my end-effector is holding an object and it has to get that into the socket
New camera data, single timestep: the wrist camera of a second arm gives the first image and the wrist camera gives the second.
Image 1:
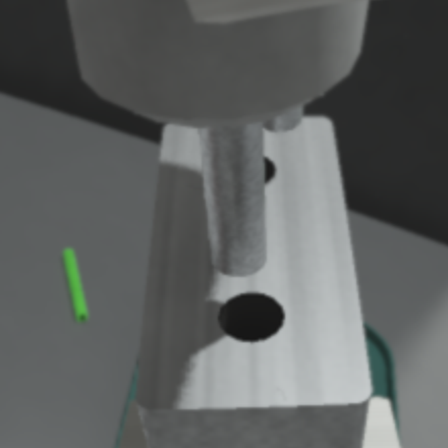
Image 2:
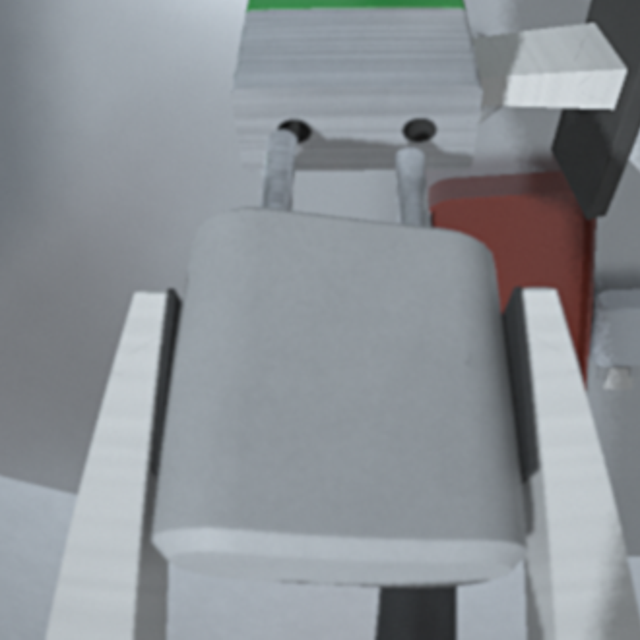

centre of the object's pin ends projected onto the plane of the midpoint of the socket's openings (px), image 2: [346, 125]
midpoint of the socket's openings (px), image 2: [357, 131]
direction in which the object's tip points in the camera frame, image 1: [0.02, 0.69, 0.73]
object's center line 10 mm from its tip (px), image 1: [258, 87]

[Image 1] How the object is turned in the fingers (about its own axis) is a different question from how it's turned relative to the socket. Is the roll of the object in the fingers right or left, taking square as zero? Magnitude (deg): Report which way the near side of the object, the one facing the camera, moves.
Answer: 12° left
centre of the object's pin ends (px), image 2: [346, 147]
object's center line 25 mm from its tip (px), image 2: [345, 290]
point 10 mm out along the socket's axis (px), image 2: [357, 179]

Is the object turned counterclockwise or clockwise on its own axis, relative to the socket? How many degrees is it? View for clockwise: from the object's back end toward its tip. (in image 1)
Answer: 12° clockwise

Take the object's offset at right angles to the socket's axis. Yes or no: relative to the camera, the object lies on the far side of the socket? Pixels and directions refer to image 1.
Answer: Yes

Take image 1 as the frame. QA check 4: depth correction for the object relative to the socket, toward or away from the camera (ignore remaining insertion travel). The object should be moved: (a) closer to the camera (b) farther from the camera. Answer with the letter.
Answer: a
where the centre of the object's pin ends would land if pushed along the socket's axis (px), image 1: [262, 223]
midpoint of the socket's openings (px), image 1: [249, 236]
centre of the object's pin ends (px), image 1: [261, 185]

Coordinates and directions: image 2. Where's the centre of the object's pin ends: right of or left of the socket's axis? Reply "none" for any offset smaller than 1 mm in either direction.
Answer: left

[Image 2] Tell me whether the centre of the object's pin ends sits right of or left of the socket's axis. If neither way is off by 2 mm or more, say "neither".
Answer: neither
